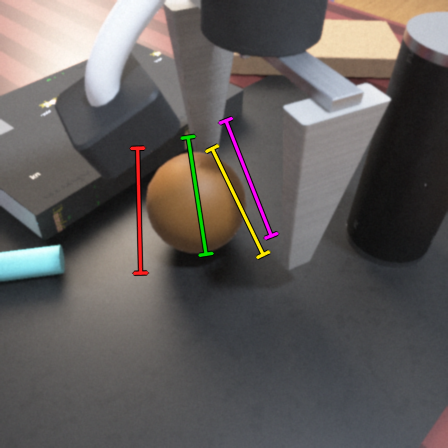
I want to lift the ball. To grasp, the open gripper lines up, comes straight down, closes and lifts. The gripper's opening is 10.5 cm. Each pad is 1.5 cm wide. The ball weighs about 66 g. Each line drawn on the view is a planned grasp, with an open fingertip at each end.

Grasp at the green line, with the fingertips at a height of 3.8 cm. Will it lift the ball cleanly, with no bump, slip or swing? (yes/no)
yes

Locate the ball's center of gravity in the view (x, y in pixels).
[196, 203]
